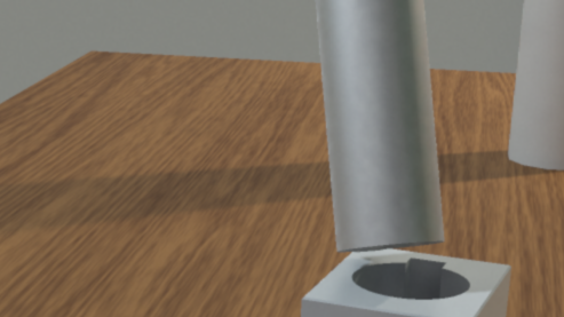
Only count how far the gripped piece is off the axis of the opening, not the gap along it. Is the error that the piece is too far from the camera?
Yes
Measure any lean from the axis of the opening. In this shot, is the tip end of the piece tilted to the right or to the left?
It's tilted to the right.
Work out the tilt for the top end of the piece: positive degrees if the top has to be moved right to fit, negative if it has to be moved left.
+10°
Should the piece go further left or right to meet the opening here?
right
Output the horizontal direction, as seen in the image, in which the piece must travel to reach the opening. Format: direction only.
right
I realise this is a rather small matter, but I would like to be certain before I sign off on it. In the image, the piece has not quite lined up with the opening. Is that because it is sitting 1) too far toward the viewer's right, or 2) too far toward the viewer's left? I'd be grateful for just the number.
2
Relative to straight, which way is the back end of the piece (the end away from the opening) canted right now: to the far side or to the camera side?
Far side
